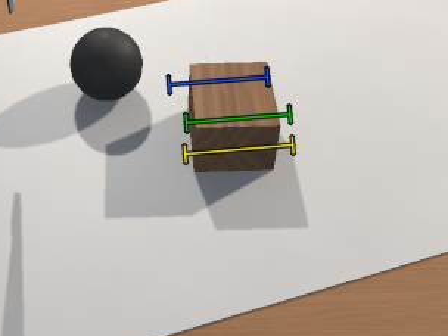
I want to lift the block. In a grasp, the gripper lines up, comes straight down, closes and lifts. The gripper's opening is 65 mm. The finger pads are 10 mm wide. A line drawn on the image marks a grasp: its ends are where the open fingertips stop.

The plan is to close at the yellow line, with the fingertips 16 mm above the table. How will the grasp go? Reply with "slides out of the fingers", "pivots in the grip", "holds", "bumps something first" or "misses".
holds
